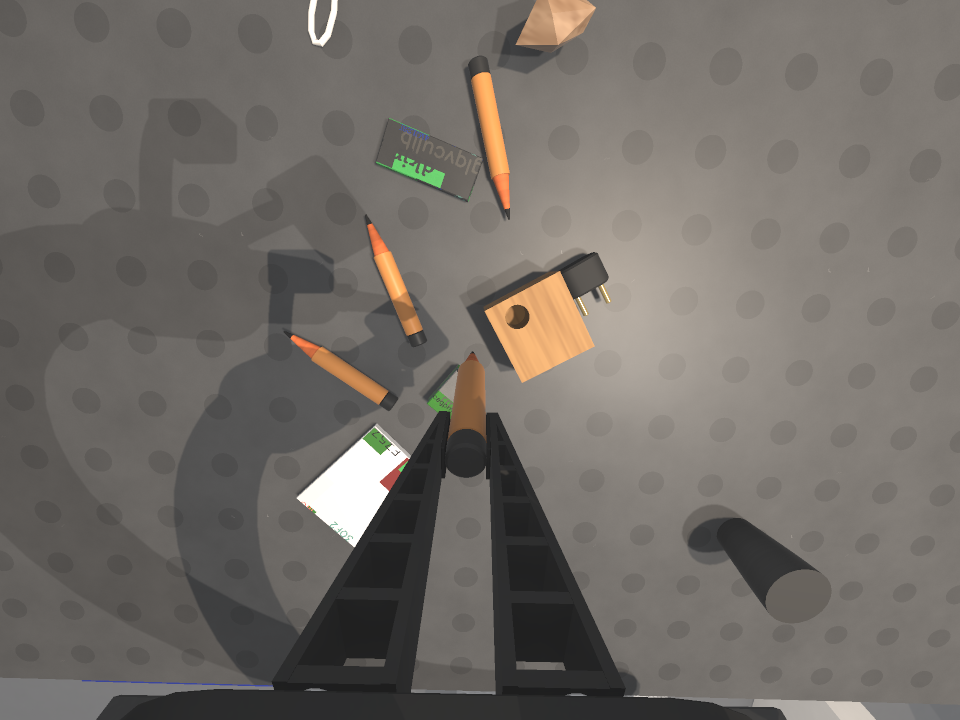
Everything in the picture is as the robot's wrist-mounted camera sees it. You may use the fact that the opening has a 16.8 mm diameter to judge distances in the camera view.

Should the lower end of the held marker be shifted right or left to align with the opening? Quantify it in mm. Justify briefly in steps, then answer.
Leading end at (472, 352), opening at (517, 317)
Gap along the axis ≈ 43.0 mm
Pushed straight in, it lands at (473, 339)
Its miss has a component of 44.0 px left
Scale that way ≈ 1.44 px/mm
Offset = 44.0 / 1.44 = 30.6 mm
So: right, 30.6 mm

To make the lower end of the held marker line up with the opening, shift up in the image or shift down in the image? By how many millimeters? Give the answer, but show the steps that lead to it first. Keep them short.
Leading end at (472, 352), opening at (517, 317)
Gap along the axis ≈ 43.0 mm
Pushed straight in, it lands at (473, 339)
Its miss has a component of 22.6 px down in the image
Scale that way ≈ 1.43 px/mm
Offset = 22.6 / 1.43 = 15.8 mm
So: up, 15.8 mm

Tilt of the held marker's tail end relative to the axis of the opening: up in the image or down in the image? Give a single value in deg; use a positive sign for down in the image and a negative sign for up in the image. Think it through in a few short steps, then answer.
Leading end at (472, 352)
50 mm back along its center line: (470, 390)
If it were straight, that would be at (471, 375)
The difference has a component of 15.6 px down in the image
At about 2.13 px/mm, that's 15.6 / 2.13 = 7.3 mm
Its tail end leans asin(7.3 / 50) = 8° that way, so its leading end points up in the image
So: 8

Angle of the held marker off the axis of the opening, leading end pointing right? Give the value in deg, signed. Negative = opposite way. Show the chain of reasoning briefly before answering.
Leading end at (472, 352)
50 mm back along its center line: (470, 390)
If it were straight, that would be at (471, 375)
The difference has a component of 1.6 px left
At about 2.22 px/mm, that's 1.6 / 2.22 = 0.7 mm
Its tail end leans asin(0.7 / 50) = 1° that way, so its leading end points right
So: 1

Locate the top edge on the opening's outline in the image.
(517, 304)

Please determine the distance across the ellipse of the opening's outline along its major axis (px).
25 px

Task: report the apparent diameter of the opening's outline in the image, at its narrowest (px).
24 px

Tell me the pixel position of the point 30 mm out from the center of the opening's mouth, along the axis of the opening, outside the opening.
(522, 322)

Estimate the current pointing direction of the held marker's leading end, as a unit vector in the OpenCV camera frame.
[0.00, -0.37, 0.93]

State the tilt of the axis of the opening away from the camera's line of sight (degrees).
9°
